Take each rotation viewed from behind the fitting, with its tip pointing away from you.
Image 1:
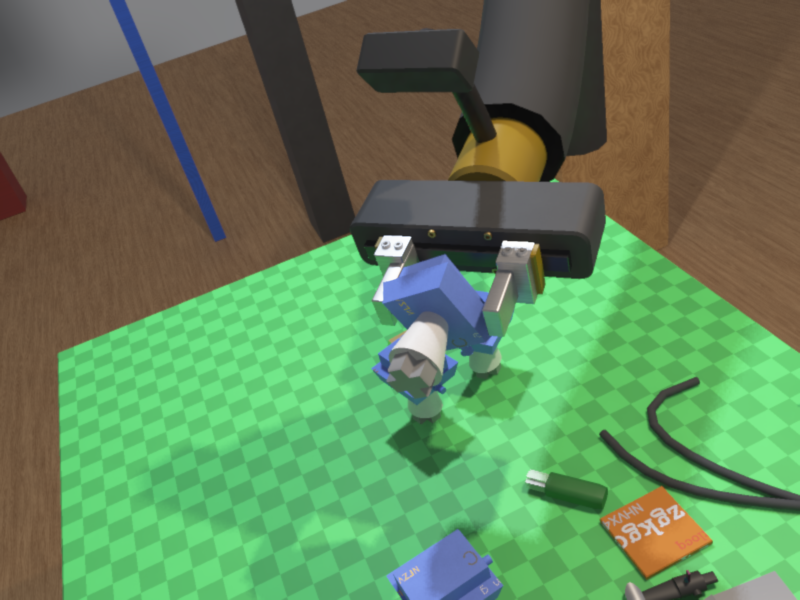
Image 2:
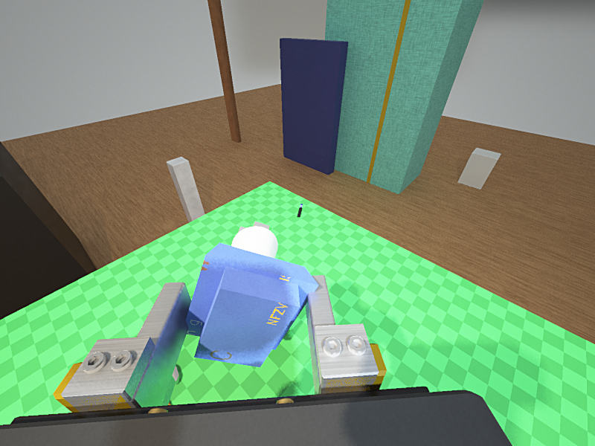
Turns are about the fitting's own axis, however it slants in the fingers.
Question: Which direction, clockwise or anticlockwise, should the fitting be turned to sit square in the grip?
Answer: Anticlockwise
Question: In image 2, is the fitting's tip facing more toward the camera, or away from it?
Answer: Away
